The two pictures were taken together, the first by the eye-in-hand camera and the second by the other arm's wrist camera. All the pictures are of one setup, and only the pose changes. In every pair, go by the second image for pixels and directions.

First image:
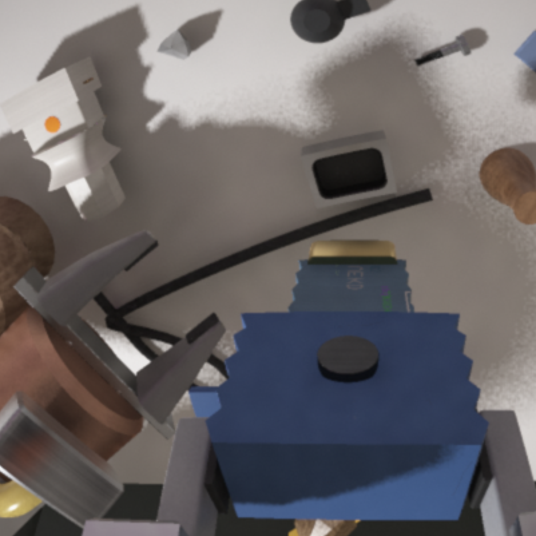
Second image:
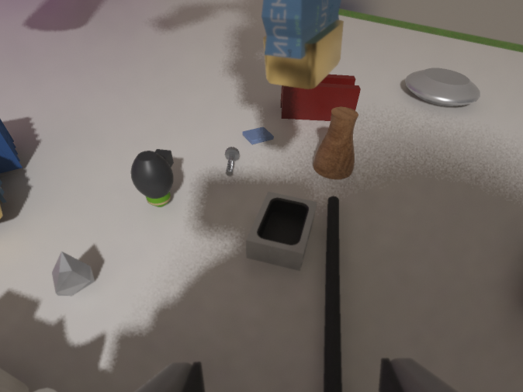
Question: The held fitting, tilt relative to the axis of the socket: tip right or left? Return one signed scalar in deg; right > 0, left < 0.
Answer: +6.3

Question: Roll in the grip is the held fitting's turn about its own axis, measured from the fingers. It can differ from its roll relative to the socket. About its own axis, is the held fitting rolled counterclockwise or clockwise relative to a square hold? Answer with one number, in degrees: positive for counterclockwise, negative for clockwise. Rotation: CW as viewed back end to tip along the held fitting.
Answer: -0.1

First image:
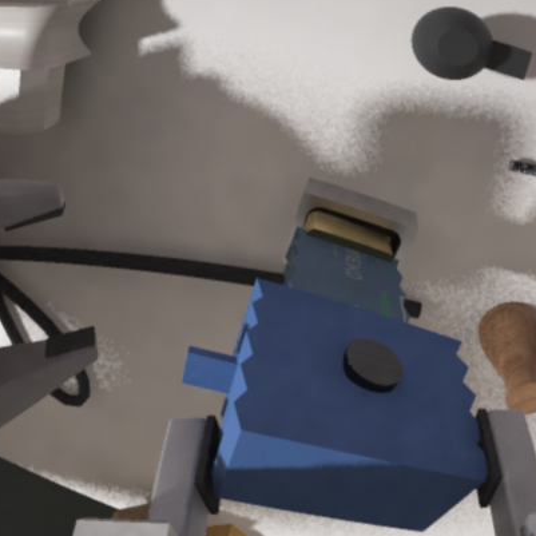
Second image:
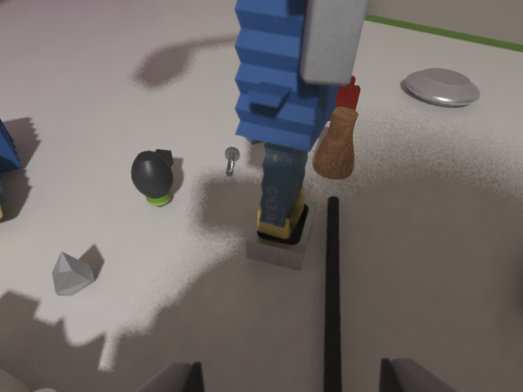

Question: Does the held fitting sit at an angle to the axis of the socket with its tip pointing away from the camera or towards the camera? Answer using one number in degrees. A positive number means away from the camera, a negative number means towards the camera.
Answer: -6.0

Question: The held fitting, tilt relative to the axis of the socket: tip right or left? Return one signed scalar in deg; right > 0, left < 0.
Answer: -1.2

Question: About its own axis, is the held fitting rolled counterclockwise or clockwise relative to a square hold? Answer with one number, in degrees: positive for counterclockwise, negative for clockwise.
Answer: -23.0

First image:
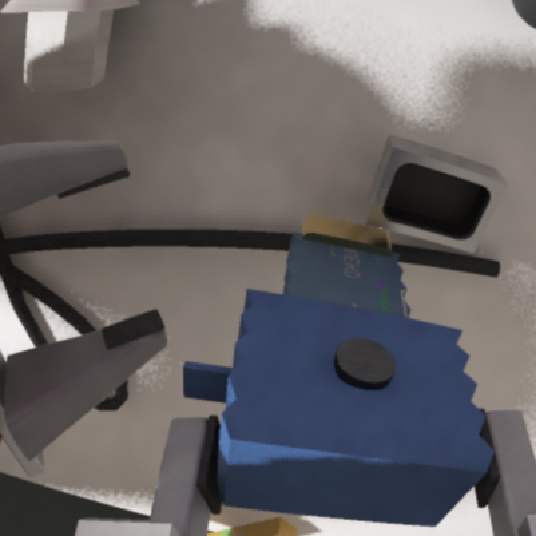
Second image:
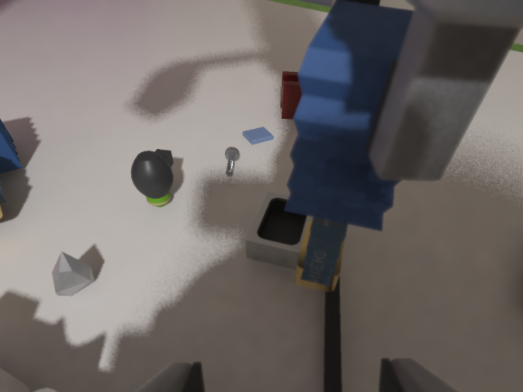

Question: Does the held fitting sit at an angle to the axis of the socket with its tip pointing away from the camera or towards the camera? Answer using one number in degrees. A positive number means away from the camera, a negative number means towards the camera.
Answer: 0.0

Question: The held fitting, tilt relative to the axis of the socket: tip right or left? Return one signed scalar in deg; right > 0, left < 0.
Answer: 0.0

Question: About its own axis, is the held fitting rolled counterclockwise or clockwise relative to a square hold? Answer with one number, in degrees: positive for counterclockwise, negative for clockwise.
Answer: -15.5

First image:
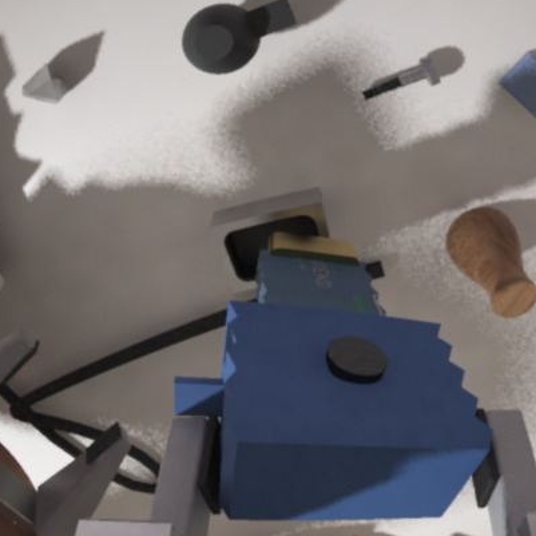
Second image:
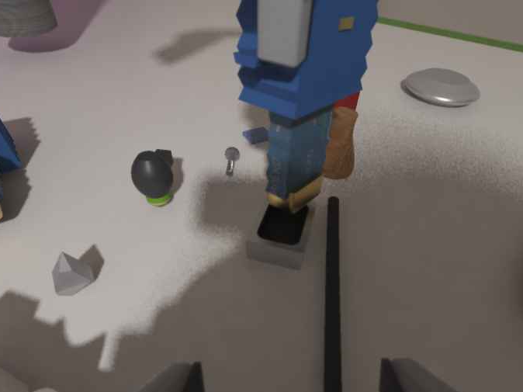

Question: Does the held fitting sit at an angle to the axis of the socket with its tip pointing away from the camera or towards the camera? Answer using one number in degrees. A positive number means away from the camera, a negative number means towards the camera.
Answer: -5.5

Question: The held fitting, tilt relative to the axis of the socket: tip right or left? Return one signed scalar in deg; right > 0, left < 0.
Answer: +0.6

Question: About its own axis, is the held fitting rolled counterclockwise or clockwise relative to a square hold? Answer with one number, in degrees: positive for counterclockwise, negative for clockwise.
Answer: -15.2
